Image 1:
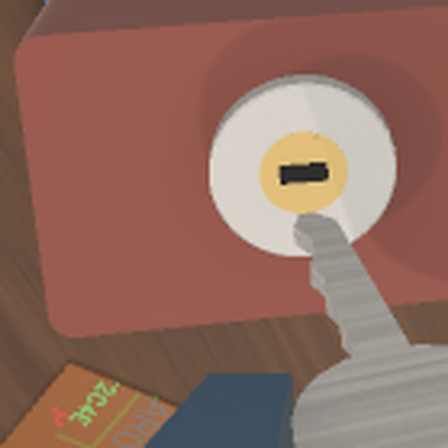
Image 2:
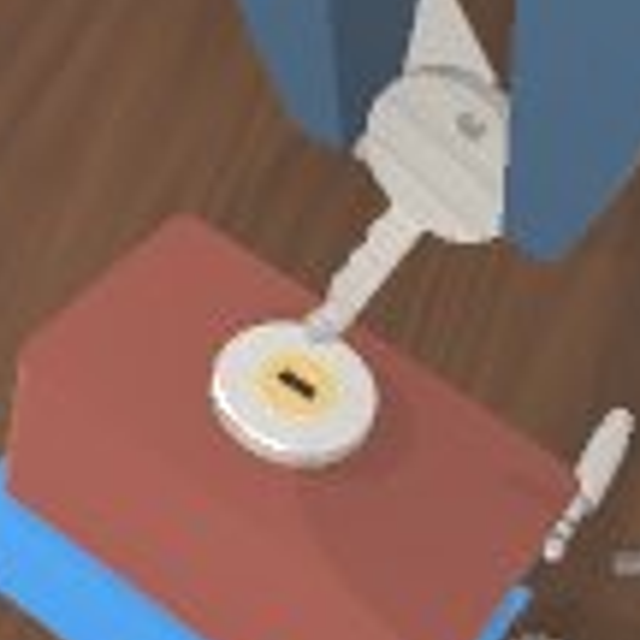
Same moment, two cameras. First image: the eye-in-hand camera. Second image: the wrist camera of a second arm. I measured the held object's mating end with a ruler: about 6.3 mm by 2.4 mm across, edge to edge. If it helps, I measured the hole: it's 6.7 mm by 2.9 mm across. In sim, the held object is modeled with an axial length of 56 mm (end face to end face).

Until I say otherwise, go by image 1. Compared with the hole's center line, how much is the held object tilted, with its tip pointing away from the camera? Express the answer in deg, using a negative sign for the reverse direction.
0

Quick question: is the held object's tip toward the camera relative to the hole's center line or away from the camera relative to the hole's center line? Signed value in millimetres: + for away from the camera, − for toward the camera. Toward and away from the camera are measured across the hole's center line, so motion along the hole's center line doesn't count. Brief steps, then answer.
Image 1: tip at (306,222), hole at (303,173)
Image 2: tip at (313,334), hole at (297,384)
Let g be the gap along the axis, d the offset away from image 1's camera, and s the offset to the right in image 1
s ≈ -0.1 mm
In image 1 it looks 6.1 mm out along the axis: 0.43 g + 0.9 d = 6.1
In image 2 it looks 7.8 mm out along the axis: 0.66 g - 0.71 d - 0.23 s = 7.8
Solving: g = 12.6 mm, d = 0.8 mm
Answer: 0.8

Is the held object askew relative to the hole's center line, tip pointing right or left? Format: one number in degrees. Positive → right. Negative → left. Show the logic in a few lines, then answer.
Tip at (306,222)
30 mm back along its center line: (374,349)
If it were straight, that would be at (315,360)
The difference has a component of 59.6 px right
At about 9.69 px/mm, that's 59.6 / 9.69 = 6.2 mm
Its back end leans asin(6.2 / 30) = 12° that way, so its tip points left
Answer: -12

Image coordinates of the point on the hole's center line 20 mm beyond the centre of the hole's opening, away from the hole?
(308,244)

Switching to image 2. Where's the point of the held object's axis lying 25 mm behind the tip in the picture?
(386,240)

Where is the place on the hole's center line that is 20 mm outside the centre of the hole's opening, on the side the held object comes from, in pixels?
(328,299)

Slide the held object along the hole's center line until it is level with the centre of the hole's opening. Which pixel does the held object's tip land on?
(294,387)

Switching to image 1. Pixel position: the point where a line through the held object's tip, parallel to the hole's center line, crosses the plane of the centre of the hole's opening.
(303,178)

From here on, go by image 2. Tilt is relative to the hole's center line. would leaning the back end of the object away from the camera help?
yes
